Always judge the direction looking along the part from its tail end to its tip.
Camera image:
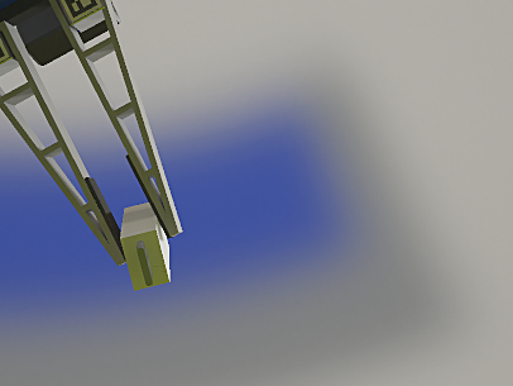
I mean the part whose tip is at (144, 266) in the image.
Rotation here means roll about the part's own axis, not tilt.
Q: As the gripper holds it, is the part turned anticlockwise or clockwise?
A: anticlockwise
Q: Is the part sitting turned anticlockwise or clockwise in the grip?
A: anticlockwise
